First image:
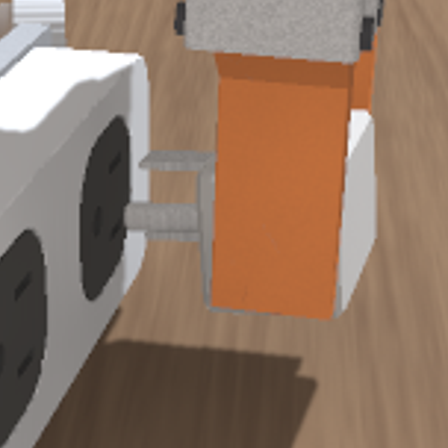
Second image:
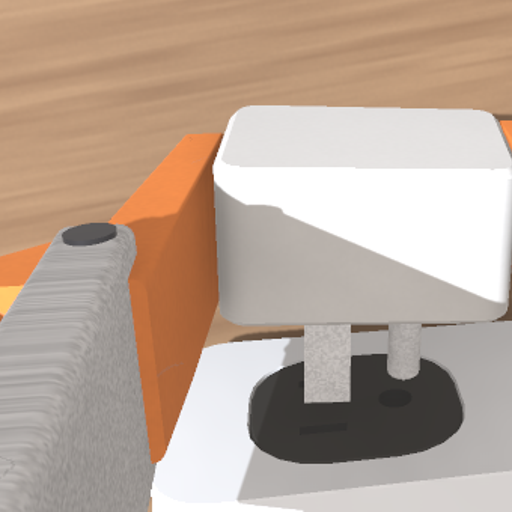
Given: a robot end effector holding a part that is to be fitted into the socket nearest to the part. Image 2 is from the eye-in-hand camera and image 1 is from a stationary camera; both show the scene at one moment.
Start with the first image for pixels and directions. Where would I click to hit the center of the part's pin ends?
[137, 204]
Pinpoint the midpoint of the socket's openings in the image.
[107, 207]
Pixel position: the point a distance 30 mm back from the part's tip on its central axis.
[311, 208]
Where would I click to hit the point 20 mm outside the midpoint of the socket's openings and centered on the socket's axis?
[221, 220]
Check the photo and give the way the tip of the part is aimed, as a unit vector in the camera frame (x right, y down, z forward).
[-0.96, -0.03, 0.27]
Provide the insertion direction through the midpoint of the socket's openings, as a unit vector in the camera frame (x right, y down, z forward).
[-0.97, -0.11, 0.20]
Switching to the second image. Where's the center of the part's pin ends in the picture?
[363, 373]
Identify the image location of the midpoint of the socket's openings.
[356, 401]
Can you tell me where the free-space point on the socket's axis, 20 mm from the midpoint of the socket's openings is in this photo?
[353, 280]
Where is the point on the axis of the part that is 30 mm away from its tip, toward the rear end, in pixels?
[367, 188]
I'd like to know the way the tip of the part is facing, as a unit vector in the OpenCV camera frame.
[-0.06, 0.93, 0.37]
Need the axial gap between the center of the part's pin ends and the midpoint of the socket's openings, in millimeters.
5.7 mm
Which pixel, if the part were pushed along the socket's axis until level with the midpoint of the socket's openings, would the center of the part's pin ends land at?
[364, 406]
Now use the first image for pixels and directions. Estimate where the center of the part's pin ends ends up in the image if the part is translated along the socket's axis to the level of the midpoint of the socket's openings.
[105, 201]
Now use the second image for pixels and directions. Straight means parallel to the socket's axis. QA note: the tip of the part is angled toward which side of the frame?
Left
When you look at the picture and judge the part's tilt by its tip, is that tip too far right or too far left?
The tip is too far left.
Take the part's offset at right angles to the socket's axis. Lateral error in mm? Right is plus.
1.1 mm
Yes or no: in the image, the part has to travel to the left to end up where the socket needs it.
Yes
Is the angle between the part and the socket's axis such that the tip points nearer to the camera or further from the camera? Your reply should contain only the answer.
further
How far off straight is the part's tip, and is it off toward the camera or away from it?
6°, away from the camera
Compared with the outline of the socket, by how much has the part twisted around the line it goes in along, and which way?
Clockwise, 4°.
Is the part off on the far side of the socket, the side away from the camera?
No
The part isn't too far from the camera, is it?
No, it isn't.
